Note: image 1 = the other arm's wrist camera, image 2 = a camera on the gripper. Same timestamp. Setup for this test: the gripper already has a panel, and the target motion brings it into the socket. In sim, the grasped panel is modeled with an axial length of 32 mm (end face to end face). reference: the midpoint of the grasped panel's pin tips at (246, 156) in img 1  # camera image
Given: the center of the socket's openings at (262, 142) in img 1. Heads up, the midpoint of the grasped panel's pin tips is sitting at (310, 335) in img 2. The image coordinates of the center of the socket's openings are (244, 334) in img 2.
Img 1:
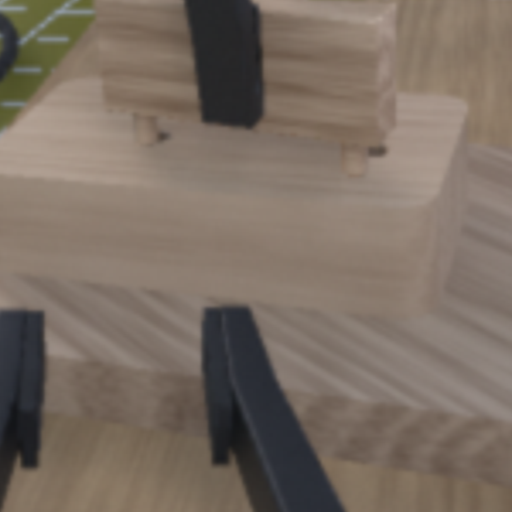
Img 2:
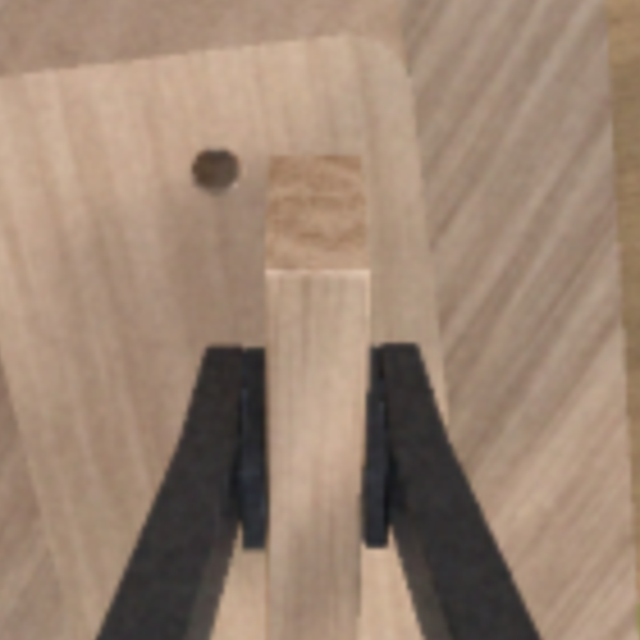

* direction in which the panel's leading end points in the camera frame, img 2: [-0.02, -0.42, 0.91]

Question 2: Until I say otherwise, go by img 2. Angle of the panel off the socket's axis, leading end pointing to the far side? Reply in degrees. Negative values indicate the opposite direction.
1
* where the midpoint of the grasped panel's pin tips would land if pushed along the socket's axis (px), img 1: (246, 158)
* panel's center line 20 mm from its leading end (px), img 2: (312, 439)
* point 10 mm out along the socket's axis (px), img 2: (242, 384)
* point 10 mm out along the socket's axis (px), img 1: (259, 96)
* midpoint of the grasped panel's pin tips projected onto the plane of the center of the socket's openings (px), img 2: (310, 333)

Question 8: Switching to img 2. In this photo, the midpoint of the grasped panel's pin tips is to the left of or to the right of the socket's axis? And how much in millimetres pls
8 mm right

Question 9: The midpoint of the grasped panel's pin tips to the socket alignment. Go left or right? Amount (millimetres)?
8 mm left
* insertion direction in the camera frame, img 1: [0.10, 0.92, 0.38]
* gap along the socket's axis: 0 mm

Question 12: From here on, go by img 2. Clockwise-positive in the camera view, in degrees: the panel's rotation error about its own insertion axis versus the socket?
8°

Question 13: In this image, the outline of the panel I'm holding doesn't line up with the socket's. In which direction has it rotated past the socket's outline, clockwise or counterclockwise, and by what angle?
Clockwise, 8°.

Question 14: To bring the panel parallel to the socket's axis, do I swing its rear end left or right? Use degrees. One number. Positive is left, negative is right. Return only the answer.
0
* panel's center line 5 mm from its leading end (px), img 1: (245, 133)
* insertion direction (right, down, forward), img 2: [-0.02, -0.43, 0.90]

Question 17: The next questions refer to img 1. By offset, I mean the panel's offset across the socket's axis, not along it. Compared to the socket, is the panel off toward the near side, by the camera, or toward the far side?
Toward the near side, 7 mm.

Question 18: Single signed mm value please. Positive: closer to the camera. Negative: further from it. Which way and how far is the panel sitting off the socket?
7
